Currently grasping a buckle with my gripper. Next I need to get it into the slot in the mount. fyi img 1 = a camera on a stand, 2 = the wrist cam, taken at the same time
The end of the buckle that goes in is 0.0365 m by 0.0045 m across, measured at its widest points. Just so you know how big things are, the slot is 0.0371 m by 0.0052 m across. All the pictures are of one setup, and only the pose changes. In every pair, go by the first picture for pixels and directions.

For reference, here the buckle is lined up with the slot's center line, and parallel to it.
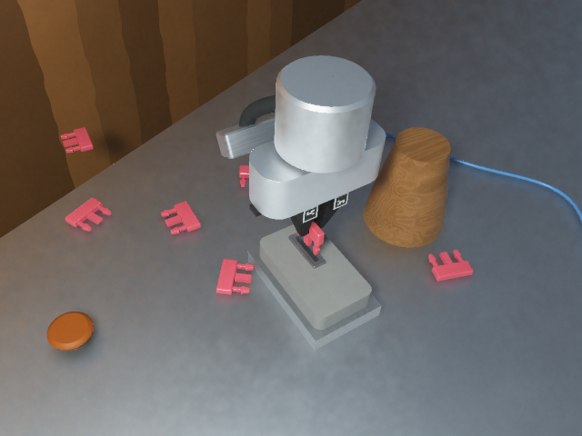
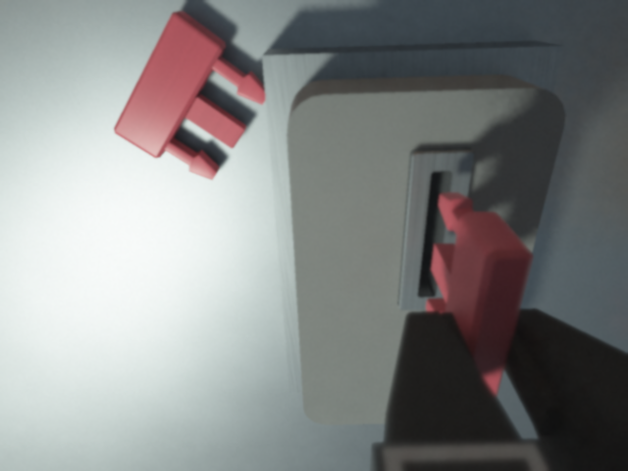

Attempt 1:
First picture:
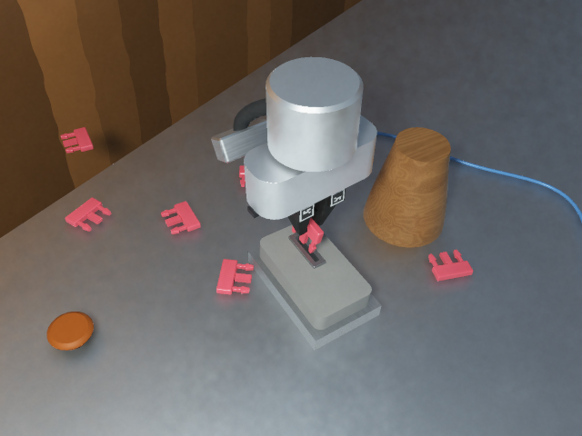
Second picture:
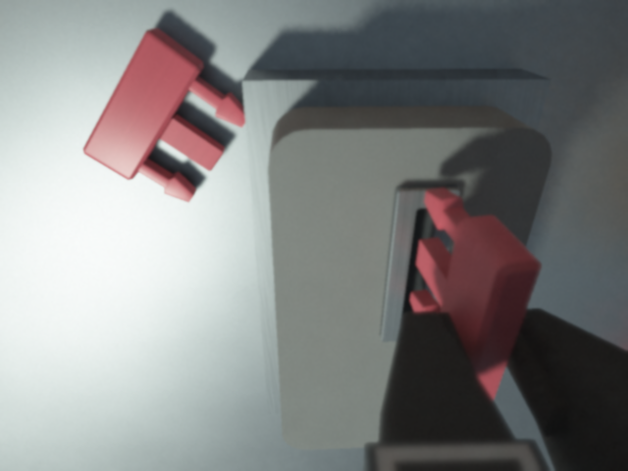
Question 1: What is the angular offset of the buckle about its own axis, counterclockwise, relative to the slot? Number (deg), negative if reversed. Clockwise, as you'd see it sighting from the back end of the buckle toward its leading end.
+2
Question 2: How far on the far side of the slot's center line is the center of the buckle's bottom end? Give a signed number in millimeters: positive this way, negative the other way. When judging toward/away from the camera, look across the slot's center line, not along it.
+7.1
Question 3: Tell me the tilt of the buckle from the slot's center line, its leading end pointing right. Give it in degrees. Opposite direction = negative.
-8
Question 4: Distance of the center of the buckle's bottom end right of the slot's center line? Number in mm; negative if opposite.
-4.8
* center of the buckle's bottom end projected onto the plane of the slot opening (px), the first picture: (302, 242)
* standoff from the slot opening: 2.2 mm

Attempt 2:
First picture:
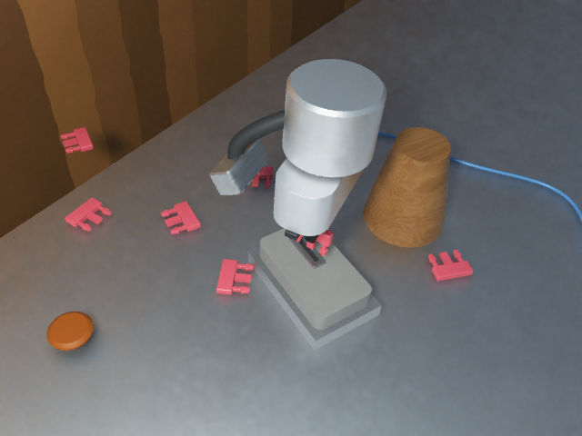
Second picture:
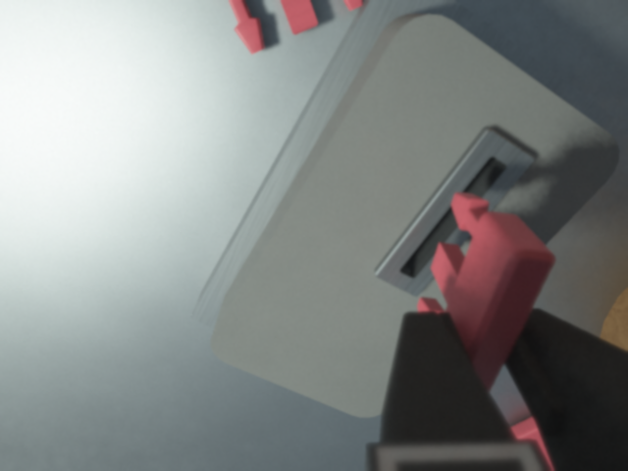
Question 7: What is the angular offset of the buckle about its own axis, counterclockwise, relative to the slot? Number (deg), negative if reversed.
+22
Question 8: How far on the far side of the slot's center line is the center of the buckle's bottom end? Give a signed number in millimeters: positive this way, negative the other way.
-4.6
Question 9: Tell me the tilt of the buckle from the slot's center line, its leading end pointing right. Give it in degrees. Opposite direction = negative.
-1
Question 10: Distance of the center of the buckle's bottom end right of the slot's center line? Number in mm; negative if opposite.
+3.6
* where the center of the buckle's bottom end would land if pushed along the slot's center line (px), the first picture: (310, 252)
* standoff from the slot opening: 8.0 mm

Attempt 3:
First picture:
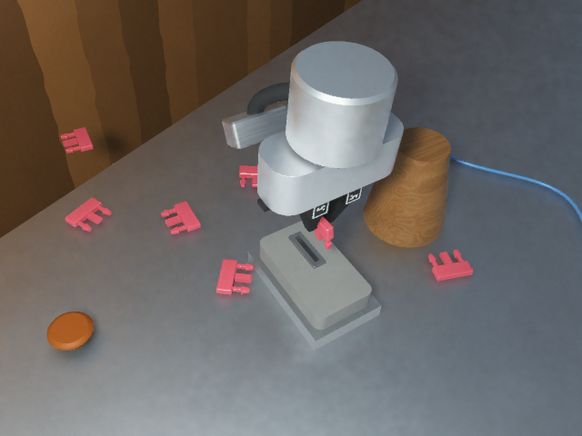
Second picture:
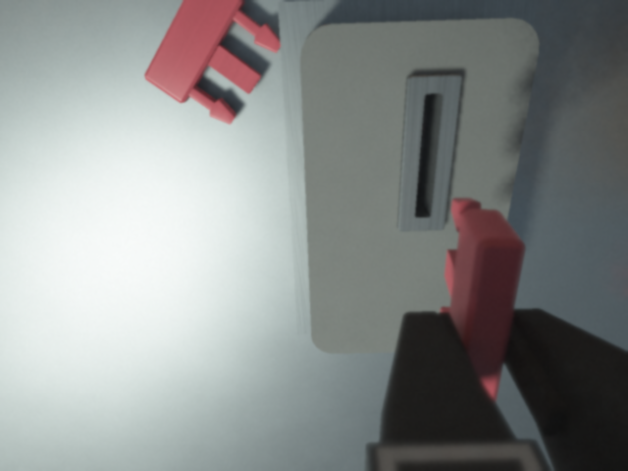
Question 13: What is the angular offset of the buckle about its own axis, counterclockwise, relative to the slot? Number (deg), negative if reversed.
0
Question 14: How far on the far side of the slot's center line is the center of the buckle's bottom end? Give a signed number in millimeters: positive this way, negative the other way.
-12.5
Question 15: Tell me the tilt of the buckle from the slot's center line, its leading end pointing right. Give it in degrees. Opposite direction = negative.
+8
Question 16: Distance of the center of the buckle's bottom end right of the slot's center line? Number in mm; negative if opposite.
+10.6
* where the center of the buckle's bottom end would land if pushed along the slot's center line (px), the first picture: (316, 259)
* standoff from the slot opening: 31.4 mm
